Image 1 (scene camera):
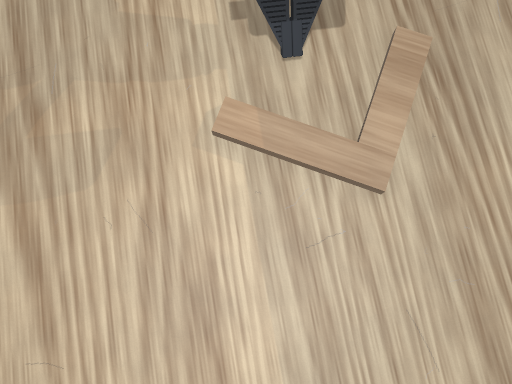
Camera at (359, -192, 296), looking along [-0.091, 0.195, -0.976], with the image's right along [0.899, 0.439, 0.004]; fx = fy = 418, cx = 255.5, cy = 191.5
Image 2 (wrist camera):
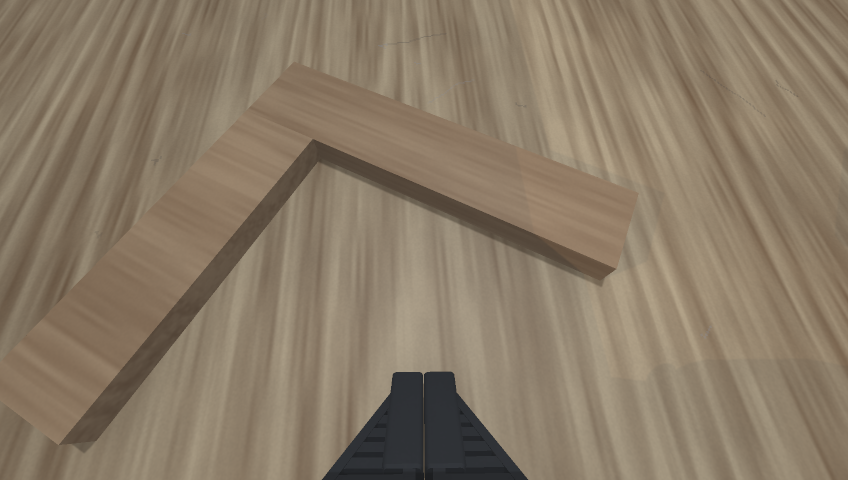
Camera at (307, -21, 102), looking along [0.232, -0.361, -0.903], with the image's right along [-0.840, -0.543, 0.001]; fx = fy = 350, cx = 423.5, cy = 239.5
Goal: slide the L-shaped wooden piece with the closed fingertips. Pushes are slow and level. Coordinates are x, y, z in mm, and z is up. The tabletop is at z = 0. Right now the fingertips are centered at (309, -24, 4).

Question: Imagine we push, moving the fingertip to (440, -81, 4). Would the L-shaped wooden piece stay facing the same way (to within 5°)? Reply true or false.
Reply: false
